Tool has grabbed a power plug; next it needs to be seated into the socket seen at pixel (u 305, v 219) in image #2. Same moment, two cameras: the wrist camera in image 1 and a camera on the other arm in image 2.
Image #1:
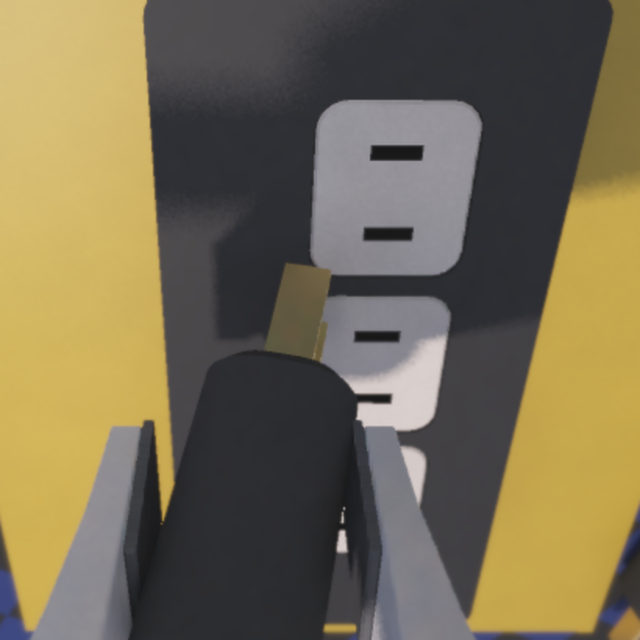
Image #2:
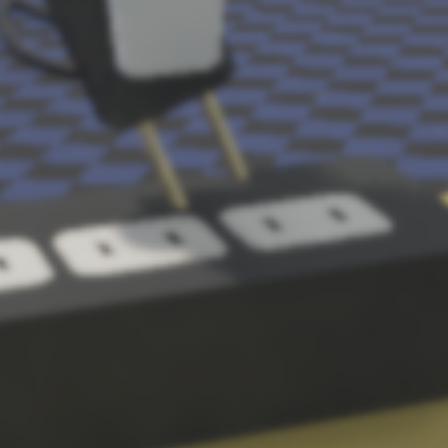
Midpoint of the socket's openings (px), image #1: (392, 194)
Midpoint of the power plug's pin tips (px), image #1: (308, 295)
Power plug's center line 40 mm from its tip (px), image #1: (247, 569)
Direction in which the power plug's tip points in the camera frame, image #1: [0.21, -0.77, 0.61]
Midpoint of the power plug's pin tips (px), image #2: (209, 191)
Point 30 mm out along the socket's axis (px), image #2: (302, 56)
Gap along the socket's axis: 4 mm
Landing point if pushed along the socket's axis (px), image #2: (210, 211)
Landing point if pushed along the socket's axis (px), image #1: (306, 280)
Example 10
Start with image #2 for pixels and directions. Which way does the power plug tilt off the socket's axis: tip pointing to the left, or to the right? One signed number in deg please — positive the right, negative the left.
+22
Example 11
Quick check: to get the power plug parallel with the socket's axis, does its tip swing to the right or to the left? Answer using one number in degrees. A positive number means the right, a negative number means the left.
-22
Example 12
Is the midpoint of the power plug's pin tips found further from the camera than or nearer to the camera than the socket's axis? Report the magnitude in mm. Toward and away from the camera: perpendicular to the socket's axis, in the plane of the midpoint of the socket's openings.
Further, 6 mm
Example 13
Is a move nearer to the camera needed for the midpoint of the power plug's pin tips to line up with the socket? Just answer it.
Yes
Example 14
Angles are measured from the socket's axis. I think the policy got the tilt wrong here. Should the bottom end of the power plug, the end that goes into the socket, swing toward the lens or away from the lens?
away
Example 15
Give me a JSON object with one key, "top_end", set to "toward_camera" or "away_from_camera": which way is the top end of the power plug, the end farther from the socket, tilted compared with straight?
{"top_end": "away_from_camera"}
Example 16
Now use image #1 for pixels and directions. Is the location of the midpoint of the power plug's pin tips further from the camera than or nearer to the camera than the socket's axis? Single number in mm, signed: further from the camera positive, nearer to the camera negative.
+12
